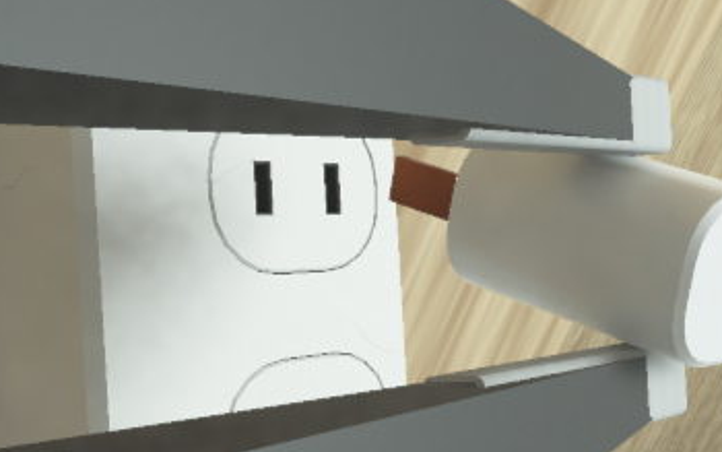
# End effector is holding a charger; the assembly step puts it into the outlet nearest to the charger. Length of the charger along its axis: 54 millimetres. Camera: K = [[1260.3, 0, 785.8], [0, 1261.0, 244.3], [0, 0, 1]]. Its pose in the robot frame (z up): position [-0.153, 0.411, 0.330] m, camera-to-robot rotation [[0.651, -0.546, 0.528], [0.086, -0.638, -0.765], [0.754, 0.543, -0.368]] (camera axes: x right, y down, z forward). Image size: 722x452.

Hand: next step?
Swing the charger's back end 17° up in the image and 5° farther from the camera, pivoting on its leading end. Shift the charger 2.2 mm closer to the camera. Then slide it straight in.
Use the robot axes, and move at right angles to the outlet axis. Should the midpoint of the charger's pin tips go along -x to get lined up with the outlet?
yes
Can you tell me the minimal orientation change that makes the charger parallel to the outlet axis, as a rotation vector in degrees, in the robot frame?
[-12, 13, -2]
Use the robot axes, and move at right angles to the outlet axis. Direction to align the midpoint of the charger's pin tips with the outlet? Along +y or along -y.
+y
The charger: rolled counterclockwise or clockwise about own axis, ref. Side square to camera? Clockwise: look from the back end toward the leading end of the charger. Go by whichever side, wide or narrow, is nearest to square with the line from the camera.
counterclockwise
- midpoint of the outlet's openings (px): x=299, y=188
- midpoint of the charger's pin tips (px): x=429, y=178
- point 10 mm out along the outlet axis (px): x=348, y=183
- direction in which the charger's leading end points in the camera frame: [-0.84, -0.26, 0.48]
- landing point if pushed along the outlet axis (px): x=311, y=189
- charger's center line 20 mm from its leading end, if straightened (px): x=542, y=167
